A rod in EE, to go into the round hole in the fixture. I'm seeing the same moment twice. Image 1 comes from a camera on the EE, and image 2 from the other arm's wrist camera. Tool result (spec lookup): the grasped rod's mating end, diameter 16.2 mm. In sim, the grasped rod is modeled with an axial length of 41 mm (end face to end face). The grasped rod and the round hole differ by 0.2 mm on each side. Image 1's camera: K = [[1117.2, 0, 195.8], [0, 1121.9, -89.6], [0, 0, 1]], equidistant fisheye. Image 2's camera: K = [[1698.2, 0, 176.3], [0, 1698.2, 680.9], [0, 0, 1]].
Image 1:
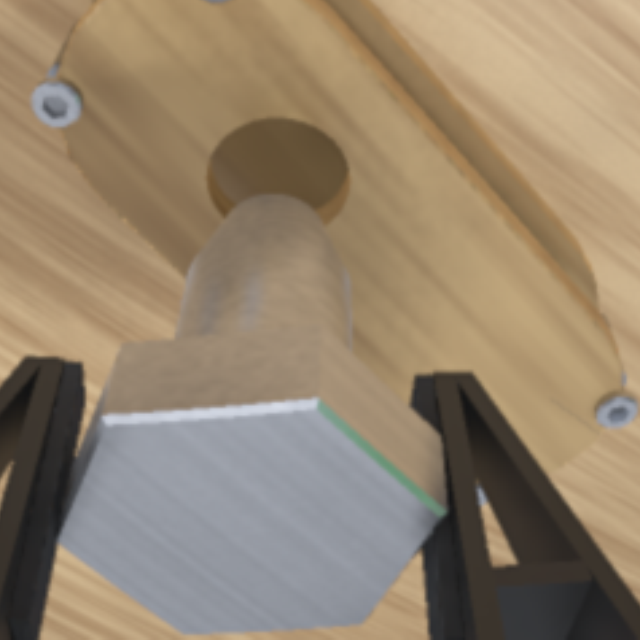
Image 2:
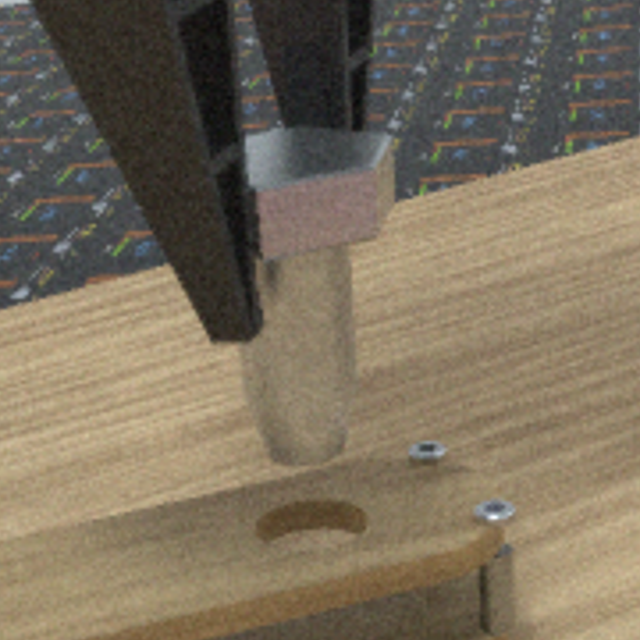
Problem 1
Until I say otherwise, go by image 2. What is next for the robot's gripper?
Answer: It's lined up and straight, so push it straight in.
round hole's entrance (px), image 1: [278, 181]
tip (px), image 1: [273, 237]
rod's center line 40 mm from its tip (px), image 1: [244, 524]
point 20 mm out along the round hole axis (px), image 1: [268, 285]
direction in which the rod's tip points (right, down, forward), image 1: [0.11, -0.30, 0.95]
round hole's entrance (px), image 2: [311, 524]
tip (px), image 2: [305, 450]
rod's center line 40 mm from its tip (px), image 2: [281, 164]
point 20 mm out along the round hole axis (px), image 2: [300, 394]
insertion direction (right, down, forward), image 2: [0.12, 0.85, 0.51]
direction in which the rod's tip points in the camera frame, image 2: [0.11, 0.85, 0.51]
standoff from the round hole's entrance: 11.6 mm
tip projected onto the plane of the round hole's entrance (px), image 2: [311, 524]
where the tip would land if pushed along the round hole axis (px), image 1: [278, 181]

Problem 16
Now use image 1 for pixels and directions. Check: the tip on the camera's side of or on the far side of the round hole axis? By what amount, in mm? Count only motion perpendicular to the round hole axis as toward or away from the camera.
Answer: 0.0 mm
